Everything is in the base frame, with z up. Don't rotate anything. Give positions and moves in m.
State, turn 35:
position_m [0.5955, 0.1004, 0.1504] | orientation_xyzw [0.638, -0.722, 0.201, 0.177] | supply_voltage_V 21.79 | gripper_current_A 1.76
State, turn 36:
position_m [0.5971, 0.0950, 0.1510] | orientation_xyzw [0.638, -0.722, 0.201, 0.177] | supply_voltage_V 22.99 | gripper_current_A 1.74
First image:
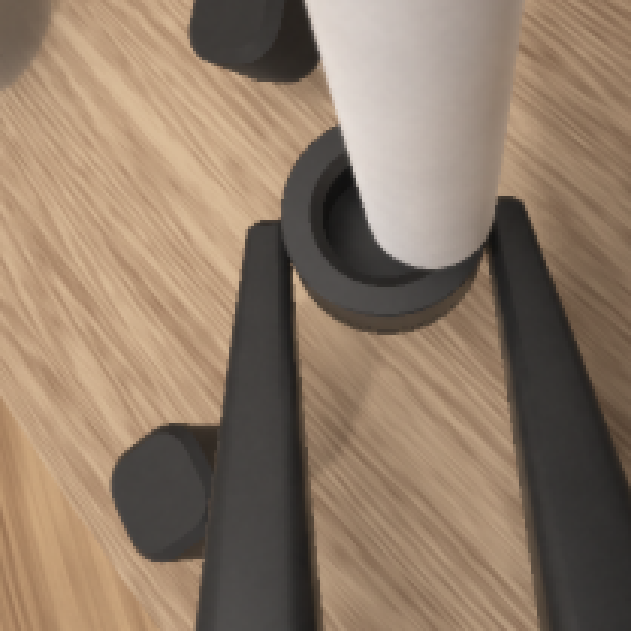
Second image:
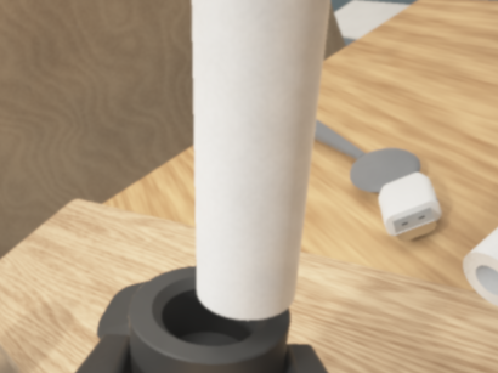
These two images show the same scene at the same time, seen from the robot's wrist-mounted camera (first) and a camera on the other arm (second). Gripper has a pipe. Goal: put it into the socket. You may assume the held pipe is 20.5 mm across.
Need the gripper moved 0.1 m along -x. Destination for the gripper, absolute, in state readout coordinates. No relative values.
[0.4971, 0.0950, 0.1510]
